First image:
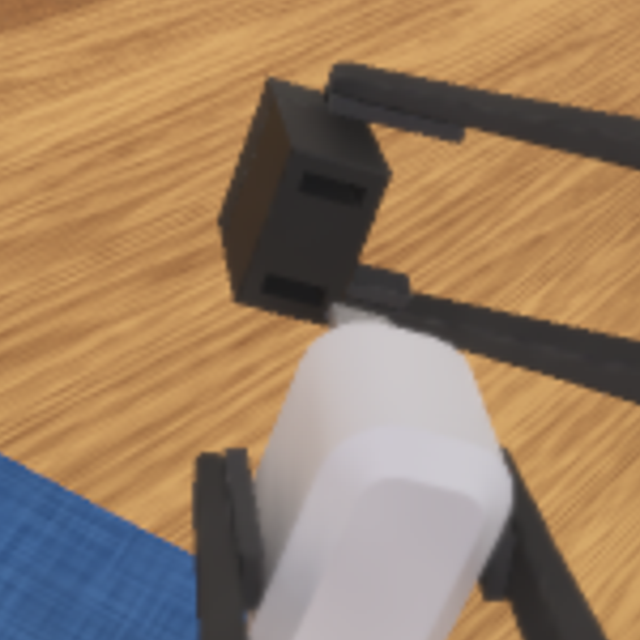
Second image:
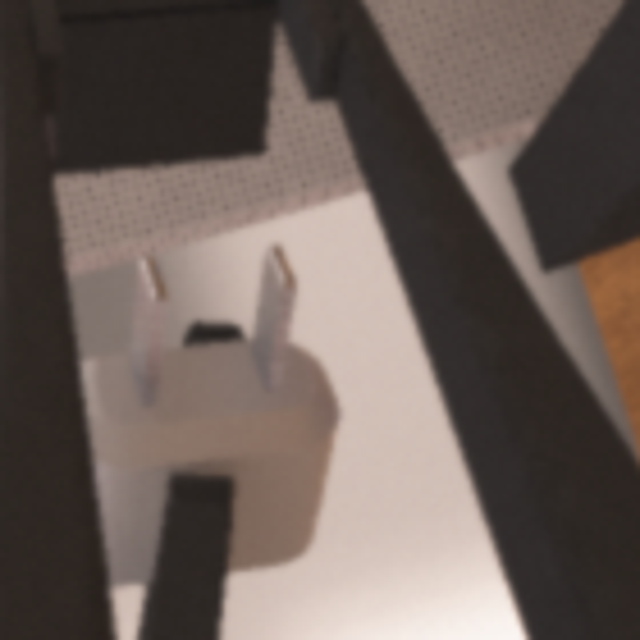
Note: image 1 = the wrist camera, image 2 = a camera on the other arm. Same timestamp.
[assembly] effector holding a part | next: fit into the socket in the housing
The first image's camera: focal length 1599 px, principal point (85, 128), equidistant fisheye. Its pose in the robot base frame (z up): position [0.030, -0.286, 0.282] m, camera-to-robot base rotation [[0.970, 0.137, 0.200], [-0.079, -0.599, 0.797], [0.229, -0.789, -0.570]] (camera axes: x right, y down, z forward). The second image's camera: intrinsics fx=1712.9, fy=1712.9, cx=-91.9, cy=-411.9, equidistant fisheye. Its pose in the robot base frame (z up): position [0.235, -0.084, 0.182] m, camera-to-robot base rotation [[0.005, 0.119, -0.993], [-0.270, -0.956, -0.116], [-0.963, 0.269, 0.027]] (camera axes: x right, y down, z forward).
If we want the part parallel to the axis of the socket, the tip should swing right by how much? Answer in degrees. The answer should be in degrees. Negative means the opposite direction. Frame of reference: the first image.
-2.0

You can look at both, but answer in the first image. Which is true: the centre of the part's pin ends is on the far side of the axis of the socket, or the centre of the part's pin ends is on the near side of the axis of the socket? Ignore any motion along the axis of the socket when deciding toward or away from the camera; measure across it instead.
Far side

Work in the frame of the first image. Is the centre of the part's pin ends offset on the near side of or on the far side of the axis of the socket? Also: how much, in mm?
Far side, 7.7 mm

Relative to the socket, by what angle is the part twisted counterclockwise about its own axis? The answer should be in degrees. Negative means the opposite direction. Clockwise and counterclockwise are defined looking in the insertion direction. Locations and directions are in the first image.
0.0

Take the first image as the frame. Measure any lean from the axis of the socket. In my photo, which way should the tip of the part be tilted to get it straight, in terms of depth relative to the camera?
Toward the camera

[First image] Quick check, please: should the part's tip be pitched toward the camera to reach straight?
Yes

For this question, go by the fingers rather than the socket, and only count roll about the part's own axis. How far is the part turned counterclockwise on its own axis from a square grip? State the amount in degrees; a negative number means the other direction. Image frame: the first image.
-16.8
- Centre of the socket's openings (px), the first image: (312, 241)
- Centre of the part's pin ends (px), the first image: (336, 367)
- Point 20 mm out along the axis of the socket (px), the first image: (339, 326)
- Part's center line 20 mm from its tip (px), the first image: (357, 467)
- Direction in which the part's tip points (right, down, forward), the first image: [0.04, -0.33, 0.94]
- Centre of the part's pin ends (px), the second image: (218, 269)
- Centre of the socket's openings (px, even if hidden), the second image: (145, 134)
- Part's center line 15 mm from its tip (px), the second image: (204, 380)
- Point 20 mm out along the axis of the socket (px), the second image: (135, 302)
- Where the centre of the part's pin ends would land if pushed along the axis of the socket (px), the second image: (229, 145)
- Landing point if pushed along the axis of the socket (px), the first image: (317, 303)
